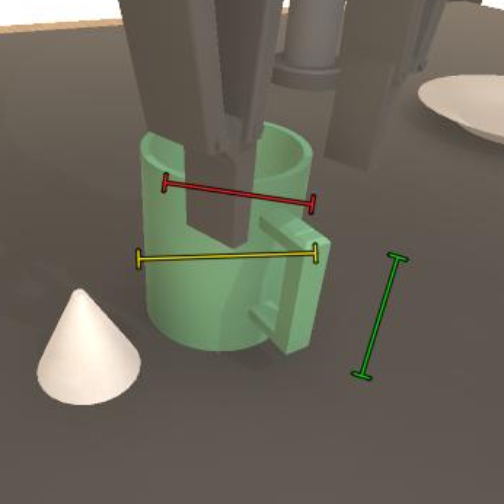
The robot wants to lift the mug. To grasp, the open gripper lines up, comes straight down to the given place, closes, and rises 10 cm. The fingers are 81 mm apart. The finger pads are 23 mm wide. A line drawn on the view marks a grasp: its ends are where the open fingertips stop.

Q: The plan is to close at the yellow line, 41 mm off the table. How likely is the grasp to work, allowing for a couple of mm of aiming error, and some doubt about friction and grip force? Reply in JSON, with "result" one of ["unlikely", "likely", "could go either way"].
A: {"result": "likely"}
